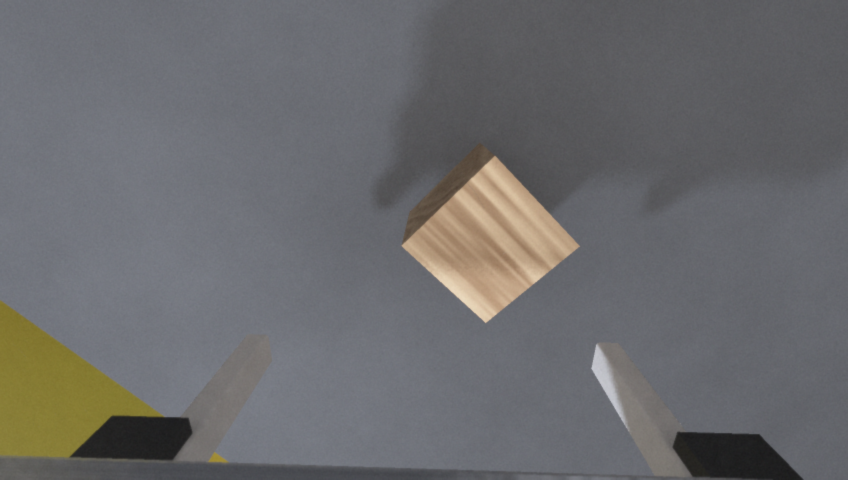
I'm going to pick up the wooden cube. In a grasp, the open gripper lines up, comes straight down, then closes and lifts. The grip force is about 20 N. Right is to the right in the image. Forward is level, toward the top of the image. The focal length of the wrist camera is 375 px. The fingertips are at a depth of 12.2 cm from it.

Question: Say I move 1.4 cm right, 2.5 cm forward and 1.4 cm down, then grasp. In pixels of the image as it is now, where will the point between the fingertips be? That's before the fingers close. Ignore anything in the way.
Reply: [473, 264]

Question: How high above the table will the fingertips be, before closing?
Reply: 5.0 cm

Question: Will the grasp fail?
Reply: Yes

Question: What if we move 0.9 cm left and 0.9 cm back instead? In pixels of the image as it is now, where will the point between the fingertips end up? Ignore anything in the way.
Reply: [402, 373]

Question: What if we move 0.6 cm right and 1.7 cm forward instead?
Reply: [451, 305]

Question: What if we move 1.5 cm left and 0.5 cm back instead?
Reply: [384, 364]

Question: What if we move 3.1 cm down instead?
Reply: [431, 304]

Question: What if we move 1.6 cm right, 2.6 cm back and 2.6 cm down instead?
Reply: [469, 366]

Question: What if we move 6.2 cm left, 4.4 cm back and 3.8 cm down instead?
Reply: [297, 378]

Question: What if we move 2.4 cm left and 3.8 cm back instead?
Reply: [364, 440]

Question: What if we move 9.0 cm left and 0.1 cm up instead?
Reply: [156, 349]
